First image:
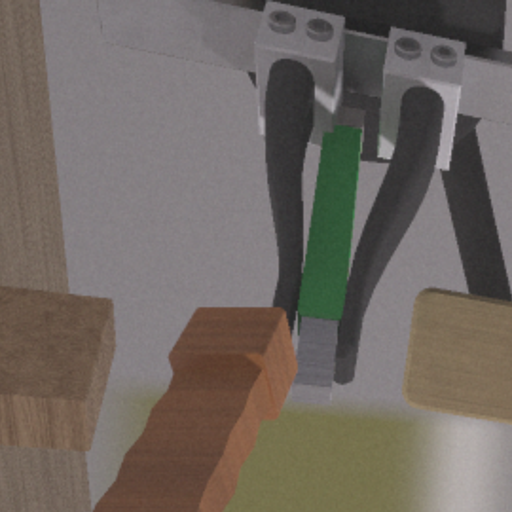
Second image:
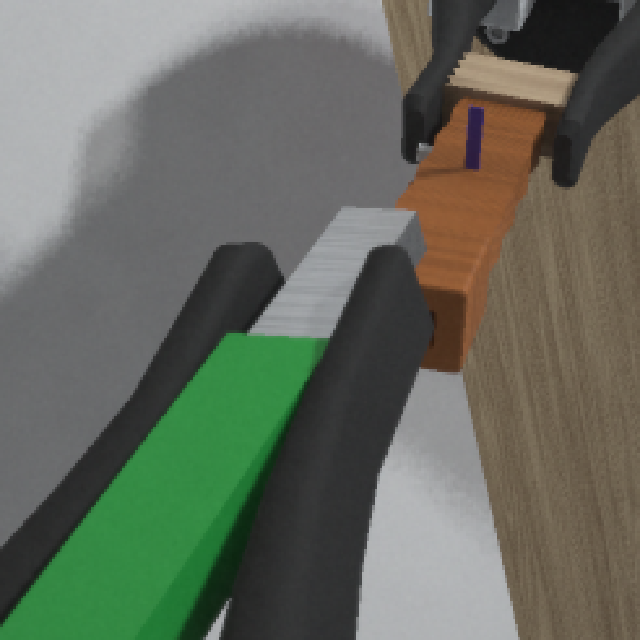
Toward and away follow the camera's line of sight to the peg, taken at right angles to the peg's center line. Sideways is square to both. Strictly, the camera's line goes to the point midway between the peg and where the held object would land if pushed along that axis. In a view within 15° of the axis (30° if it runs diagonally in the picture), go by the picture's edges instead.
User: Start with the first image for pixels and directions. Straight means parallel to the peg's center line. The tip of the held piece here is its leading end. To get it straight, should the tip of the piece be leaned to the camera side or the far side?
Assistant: Lean it 6° to the camera side.
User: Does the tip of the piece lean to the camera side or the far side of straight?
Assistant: It leans to the far side, by 6°.
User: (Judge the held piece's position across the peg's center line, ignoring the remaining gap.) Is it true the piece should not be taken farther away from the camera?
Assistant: No
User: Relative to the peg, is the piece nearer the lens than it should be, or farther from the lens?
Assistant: Nearer
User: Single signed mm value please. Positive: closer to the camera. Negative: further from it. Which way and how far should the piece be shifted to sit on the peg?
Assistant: -21.0
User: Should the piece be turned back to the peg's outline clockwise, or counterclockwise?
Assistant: clockwise
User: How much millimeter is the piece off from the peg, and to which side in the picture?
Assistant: 11.2 mm to the left
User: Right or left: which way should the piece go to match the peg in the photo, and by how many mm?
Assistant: Right, 11.2 mm
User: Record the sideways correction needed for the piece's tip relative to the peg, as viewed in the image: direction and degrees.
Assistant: Left, 9°
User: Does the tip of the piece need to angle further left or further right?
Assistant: Further left
